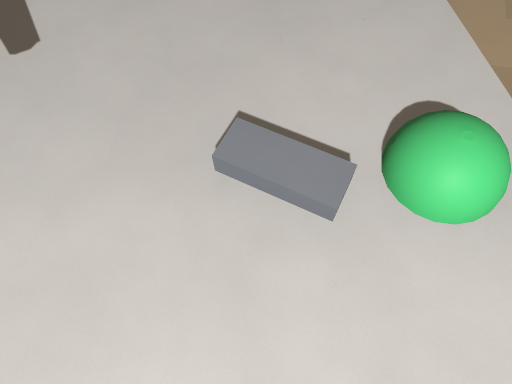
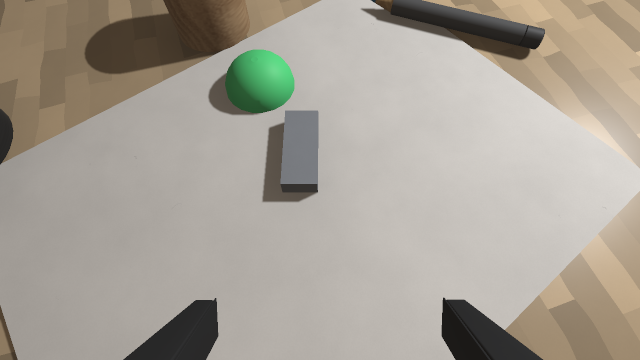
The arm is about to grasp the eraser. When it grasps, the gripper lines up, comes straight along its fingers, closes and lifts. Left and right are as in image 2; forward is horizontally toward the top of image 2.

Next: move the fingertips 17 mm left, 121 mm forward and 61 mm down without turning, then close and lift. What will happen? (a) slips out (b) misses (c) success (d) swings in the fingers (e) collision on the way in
c

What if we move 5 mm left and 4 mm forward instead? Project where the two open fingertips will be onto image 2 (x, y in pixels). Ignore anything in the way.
(205, 306) and (426, 306)

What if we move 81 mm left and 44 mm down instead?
(73, 327) and (243, 327)

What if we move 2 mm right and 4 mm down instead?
(226, 319) and (445, 318)

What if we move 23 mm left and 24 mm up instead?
(121, 308) and (390, 307)
